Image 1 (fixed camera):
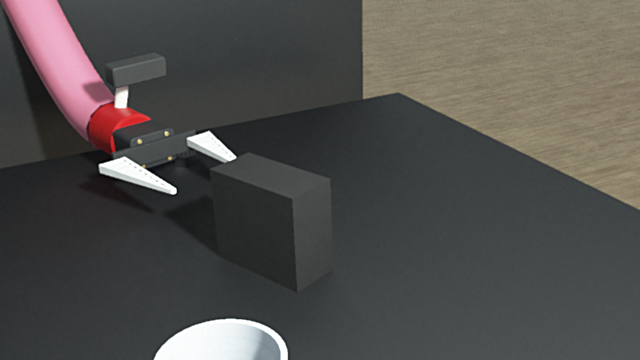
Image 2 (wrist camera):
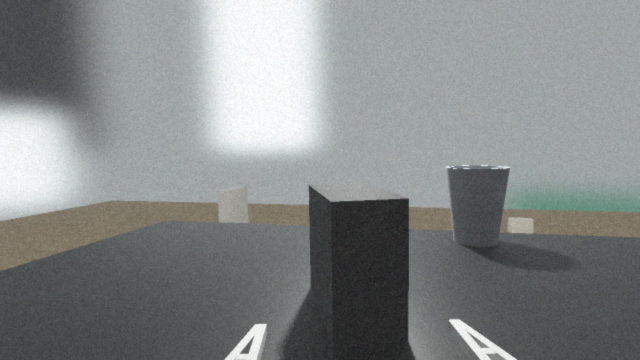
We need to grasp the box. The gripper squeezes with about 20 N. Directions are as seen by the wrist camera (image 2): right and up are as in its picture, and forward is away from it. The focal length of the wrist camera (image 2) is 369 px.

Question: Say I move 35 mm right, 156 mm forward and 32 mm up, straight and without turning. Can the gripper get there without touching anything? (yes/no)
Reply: no
